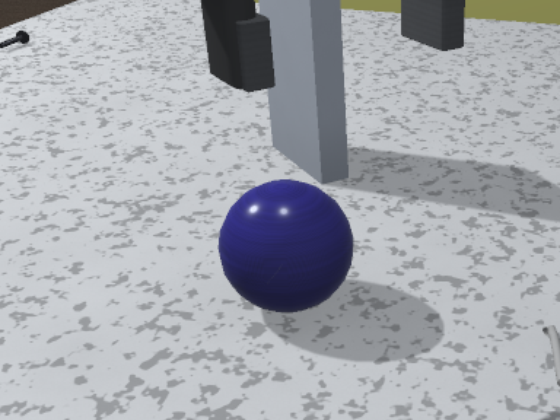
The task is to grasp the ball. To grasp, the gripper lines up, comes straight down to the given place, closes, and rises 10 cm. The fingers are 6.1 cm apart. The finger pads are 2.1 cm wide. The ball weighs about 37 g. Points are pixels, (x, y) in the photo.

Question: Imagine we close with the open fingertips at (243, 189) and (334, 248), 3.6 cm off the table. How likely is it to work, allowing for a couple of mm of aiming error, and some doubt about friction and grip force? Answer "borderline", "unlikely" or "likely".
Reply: borderline
